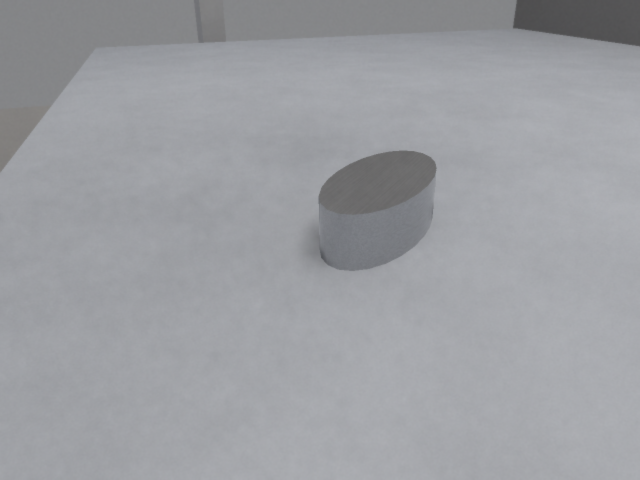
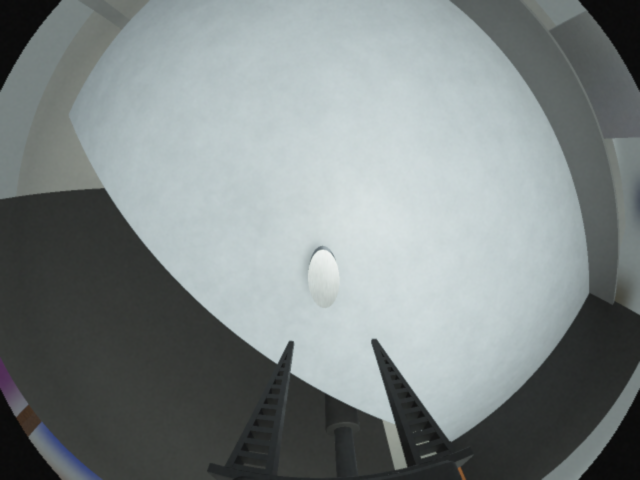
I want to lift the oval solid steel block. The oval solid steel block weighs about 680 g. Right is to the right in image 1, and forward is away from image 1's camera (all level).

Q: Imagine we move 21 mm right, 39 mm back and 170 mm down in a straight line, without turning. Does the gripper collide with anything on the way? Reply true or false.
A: true
